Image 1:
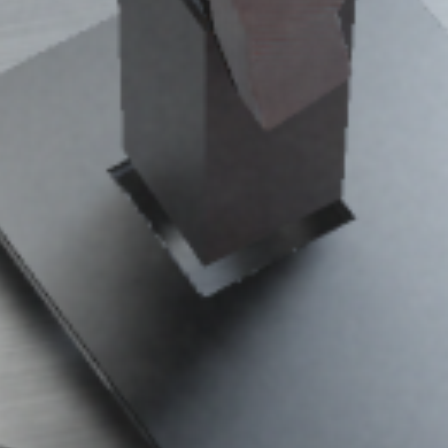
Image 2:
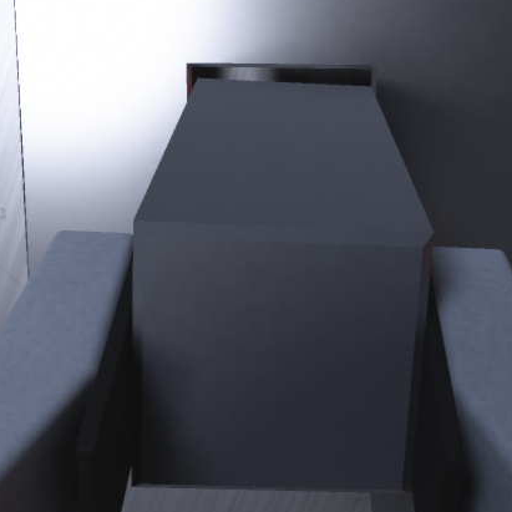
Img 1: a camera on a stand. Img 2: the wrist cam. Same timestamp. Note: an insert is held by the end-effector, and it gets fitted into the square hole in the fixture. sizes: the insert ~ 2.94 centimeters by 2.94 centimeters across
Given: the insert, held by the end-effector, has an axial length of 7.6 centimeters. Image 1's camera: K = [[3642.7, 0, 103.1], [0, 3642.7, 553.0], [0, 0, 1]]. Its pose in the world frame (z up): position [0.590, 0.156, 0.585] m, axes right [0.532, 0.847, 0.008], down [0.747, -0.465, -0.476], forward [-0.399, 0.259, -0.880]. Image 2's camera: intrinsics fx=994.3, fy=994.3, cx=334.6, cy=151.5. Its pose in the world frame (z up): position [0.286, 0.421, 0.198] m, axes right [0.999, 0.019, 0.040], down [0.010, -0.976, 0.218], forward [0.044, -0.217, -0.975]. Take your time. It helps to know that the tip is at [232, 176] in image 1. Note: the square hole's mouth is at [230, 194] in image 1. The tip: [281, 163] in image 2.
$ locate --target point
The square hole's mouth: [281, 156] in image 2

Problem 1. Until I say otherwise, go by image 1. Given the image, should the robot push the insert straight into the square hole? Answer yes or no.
No. Twist the insert 2 deg anticlockwise, as seen from its back end. Then guide it straight in.
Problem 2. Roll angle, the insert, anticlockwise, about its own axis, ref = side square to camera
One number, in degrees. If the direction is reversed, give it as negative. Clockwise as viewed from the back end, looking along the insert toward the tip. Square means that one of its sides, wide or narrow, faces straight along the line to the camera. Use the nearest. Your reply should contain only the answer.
32
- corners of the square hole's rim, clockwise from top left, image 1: [111, 171], [255, 96], [350, 217], [205, 294]
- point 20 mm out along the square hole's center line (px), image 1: [235, 131]
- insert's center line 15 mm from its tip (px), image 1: [232, 131]
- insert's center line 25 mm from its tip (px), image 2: [280, 208]
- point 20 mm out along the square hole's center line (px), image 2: [279, 184]
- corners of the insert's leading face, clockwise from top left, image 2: [205, 83], [363, 91], [353, 240], [201, 234]
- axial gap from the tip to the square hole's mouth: 6 mm
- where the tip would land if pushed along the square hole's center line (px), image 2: [281, 156]
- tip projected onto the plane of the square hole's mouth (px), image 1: [230, 194]
